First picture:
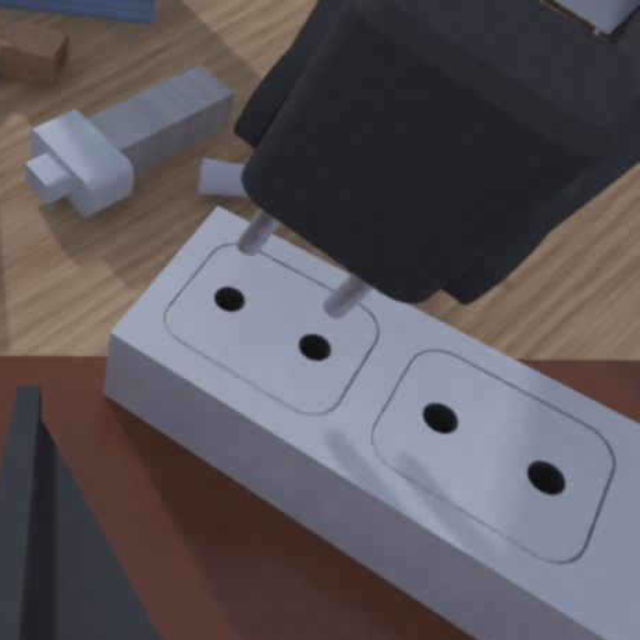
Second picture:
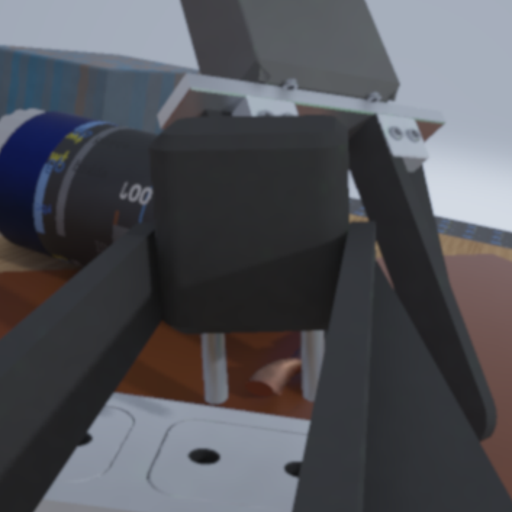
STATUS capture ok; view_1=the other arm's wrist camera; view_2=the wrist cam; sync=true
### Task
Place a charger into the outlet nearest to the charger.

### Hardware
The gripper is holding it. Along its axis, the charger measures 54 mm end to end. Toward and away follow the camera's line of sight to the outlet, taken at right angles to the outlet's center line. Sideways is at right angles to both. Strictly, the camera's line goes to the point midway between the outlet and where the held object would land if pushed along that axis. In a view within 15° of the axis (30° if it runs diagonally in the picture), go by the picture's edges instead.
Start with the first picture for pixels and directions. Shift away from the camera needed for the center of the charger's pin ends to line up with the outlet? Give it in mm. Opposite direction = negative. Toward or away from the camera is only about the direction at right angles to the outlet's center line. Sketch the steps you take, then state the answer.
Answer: The first picture: tip at (288, 278), outlet at (271, 322)
The second picture: tip at (265, 398), outlet at (252, 463)
Let g be the gap along the axis, d the offset away from the first picture's camera, and s the offset to the right in the first picture
s ≈ -0.5 mm
In the first picture it looks 8.6 mm out along the axis: 0.6 g + 0.8 d = 8.6
In the second picture it looks 12.0 mm out along the axis: 0.87 g - 0.49 d - 0.06 s = 12.0
Solving: g = 13.9 mm, d = 0.3 mm
So: -0.3
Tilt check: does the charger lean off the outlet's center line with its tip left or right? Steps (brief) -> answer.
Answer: Tip at (288, 278)
50 mm back along its center line: (482, 57)
If it were straight, that would be at (399, 37)
The difference has a component of 85.9 px right
At about 8.58 px/mm, that's 85.9 / 8.58 = 10.0 mm
Its tail end leans asin(10.0 / 50) = 12° that way, so its tip points left
So: Left
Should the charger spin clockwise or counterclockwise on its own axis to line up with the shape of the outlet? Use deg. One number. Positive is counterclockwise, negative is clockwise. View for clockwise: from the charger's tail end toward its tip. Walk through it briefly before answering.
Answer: Across its tip, its midline runs from (237, 241) to (342, 317)
Matched to the outlet, that would run from (237, 241) to (342, 316)
So it's rolled about 0°
So: 0
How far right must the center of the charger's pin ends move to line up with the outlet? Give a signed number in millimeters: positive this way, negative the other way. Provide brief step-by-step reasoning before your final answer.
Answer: Tip at (288, 278), outlet at (271, 322)
Gap along the axis ≈ 14.0 mm
Pushed straight in, it lands at (269, 320)
Its miss has a component of 2.4 px left
Scale that way ≈ 5.19 px/mm
Offset = 2.4 / 5.19 = 0.5 mm
So: 0.5
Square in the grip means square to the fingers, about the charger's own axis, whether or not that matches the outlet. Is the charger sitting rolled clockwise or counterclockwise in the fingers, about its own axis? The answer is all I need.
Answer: Counterclockwise
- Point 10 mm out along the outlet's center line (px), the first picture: (284, 293)
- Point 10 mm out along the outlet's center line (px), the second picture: (260, 416)
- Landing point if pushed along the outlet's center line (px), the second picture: (254, 464)
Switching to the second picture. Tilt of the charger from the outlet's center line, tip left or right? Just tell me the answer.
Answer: Right
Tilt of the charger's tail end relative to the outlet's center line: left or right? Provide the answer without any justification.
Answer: Left
